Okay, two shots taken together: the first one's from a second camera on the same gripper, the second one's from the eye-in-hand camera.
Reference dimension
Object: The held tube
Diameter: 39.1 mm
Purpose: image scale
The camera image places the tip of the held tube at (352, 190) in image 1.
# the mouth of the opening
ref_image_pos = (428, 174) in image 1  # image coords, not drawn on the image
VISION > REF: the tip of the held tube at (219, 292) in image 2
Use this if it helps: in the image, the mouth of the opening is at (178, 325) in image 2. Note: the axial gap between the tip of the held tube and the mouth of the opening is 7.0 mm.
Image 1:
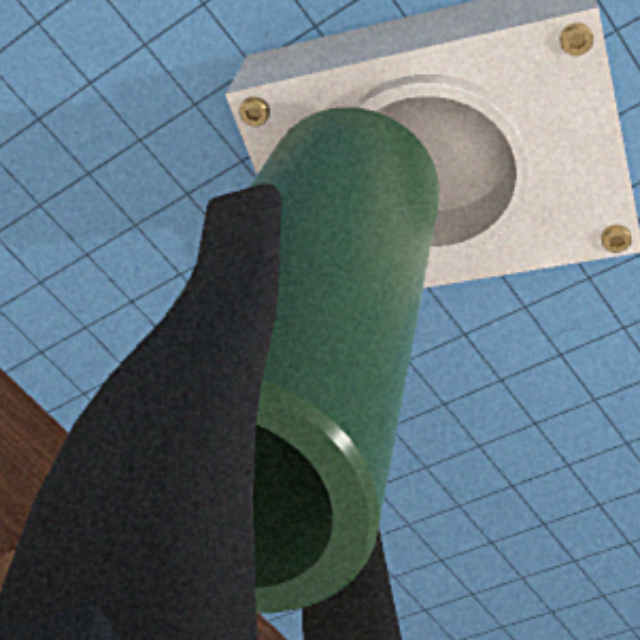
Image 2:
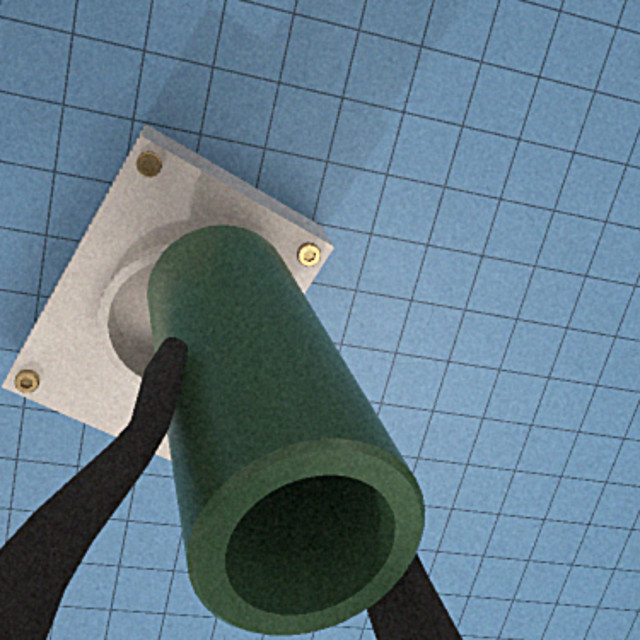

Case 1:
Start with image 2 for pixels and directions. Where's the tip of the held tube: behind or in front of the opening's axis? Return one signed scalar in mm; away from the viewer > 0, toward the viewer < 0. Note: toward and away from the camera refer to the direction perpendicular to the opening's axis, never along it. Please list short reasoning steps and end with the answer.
Image 2: tip at (219, 292), opening at (178, 325)
Image 1: tip at (352, 190), opening at (428, 174)
Let g be the gap along the axis, d the offset away from image 2's camera, and s the offset to the right in image 2
s ≈ 11.6 mm
In image 2 it looks -9.1 mm out along the axis: 0.39 g + 0.92 d - 0.06 s = -9.1
In image 1 it looks 5.3 mm out along the axis: 0.5 g - 0.67 d - 0.55 s = 5.3
Solving: g = 7.1 mm, d = -12.1 mm
Final answer: -12.1
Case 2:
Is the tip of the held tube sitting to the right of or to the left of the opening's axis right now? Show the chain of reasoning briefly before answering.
Tip at (219, 292), opening at (178, 325)
Gap along the axis ≈ 7.0 mm
Pushed straight in, it lands at (218, 284)
Its miss has a component of 41.1 px to the right
Scale that way ≈ 3.56 px/mm
Offset = 41.1 / 3.56 = 11.5 mm
Final answer: Right
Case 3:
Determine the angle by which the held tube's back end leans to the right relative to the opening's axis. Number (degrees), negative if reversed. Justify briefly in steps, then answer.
Tip at (219, 292)
50 mm back along its center line: (253, 386)
If it were straight, that would be at (228, 374)
The difference has a component of 25.8 px to the right
At about 4.69 px/mm, that's 25.8 / 4.69 = 5.5 mm
Its back end leans asin(5.5 / 50) = 6° that way, so its tip points to the left
Final answer: 6
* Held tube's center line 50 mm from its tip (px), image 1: (305, 305)
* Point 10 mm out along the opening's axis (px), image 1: (426, 197)
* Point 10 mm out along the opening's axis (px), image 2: (178, 339)
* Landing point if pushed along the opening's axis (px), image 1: (355, 174)
